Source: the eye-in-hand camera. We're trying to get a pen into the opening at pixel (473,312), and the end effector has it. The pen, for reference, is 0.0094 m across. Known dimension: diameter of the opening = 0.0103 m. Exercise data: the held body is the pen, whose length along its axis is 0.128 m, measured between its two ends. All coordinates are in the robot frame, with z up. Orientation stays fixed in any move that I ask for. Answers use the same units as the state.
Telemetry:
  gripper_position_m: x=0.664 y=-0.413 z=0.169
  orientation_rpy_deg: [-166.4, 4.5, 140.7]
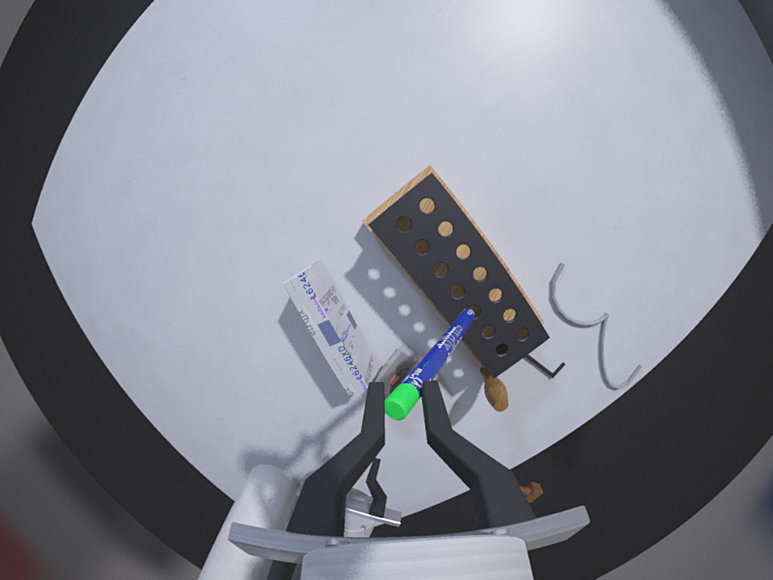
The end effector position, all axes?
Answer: x=0.664 y=-0.413 z=0.169
